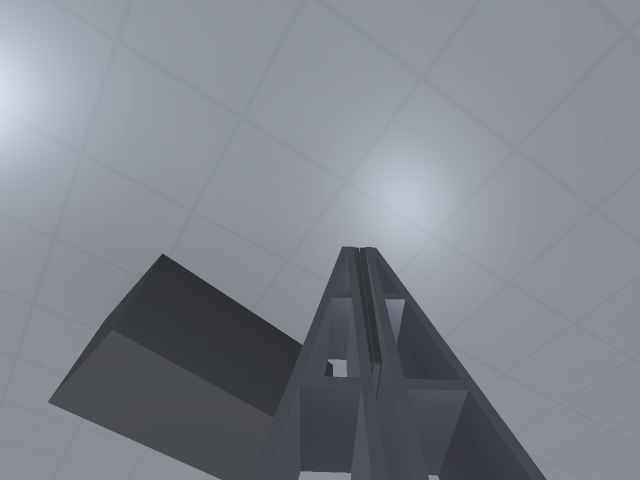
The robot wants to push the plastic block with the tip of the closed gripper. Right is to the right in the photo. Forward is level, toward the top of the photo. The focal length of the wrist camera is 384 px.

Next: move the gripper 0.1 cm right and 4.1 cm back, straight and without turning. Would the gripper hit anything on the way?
No
